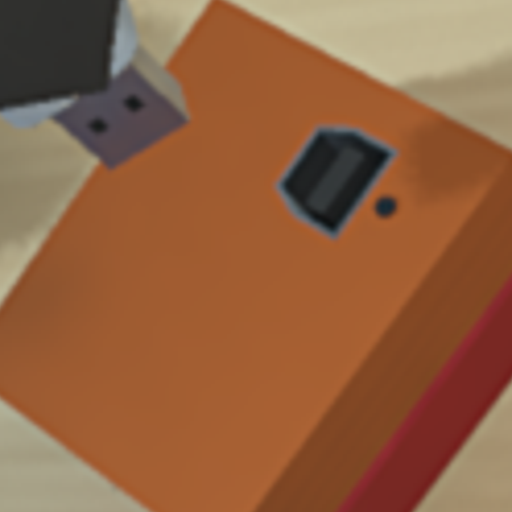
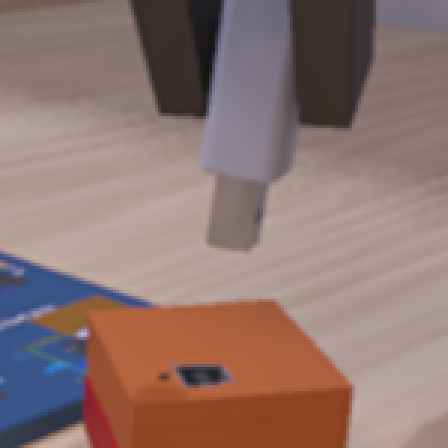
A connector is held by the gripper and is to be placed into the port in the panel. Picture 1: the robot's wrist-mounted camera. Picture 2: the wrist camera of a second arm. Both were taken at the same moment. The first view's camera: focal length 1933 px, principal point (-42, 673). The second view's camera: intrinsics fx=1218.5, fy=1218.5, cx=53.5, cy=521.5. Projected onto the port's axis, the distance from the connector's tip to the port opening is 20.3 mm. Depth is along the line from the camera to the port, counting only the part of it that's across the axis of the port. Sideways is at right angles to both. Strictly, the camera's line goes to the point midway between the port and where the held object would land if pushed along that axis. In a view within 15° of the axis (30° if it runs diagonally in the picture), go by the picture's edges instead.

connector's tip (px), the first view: (142, 115)
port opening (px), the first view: (331, 175)
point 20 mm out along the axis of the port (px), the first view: (242, 74)
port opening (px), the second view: (203, 375)
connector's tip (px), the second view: (233, 244)
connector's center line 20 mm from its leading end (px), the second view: (253, 121)
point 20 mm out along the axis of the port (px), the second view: (209, 261)
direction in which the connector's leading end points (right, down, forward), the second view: [-0.09, 0.87, 0.49]
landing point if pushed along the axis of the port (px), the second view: (226, 357)
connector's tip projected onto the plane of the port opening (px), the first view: (240, 211)
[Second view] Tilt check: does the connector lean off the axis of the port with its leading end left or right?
left
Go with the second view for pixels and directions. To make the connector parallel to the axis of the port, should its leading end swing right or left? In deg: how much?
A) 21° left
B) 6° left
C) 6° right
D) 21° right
C
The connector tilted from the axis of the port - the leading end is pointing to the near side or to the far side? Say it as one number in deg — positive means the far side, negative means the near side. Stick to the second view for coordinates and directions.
-1
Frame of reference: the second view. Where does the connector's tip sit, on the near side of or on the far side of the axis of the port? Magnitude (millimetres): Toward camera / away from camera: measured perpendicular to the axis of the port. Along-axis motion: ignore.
8.3 mm to the far side
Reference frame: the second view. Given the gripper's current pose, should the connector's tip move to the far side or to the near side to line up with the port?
near side
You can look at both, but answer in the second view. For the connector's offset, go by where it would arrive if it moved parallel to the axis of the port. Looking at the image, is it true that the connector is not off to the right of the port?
No
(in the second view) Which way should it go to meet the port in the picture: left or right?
Left
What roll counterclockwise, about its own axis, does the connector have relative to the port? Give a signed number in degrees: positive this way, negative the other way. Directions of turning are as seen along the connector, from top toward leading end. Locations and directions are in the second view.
-33
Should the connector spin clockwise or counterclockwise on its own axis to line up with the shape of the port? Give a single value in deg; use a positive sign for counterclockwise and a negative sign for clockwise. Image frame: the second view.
33
